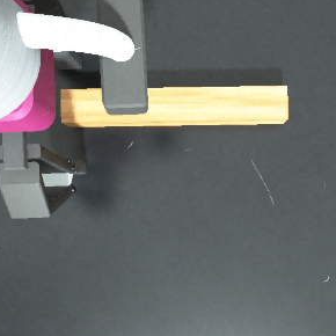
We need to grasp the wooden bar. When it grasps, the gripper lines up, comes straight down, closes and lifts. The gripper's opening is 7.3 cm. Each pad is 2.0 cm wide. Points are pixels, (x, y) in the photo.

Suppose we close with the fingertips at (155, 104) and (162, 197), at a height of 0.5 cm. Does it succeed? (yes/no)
no
